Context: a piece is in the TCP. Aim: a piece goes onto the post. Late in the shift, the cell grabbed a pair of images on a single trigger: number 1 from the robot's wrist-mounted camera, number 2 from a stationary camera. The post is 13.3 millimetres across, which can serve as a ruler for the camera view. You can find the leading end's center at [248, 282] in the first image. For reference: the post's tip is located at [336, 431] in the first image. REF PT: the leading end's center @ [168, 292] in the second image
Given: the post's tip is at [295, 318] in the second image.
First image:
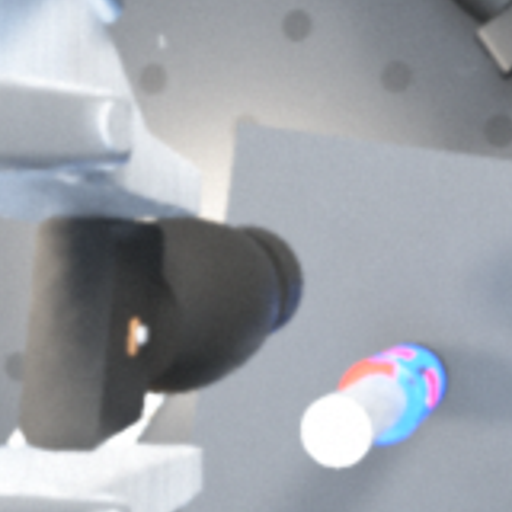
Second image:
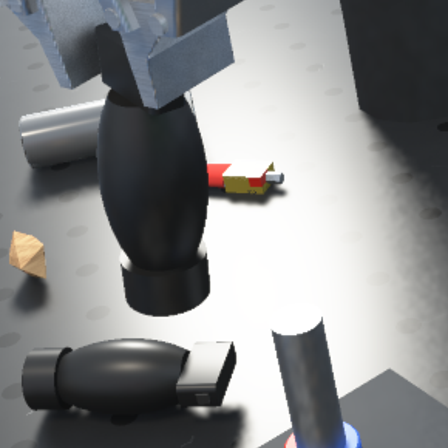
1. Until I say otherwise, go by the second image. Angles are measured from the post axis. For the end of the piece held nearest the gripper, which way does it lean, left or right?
right

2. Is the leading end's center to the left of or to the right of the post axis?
left

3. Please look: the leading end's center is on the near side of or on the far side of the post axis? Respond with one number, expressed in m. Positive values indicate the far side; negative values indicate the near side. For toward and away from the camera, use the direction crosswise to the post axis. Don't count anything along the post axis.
0.0156

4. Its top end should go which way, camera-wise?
Away from the camera.

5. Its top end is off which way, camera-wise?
Toward the camera.

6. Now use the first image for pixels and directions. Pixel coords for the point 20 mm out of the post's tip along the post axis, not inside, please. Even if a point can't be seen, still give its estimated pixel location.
[306, 451]

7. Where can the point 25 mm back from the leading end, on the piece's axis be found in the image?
[204, 296]

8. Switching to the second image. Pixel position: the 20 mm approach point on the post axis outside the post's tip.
[281, 251]

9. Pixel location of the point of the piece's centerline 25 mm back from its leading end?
[157, 208]

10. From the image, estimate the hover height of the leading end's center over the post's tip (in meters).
0.0066

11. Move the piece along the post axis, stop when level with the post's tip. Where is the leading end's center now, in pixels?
[174, 314]

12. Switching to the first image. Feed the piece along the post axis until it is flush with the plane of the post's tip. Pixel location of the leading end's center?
[260, 282]
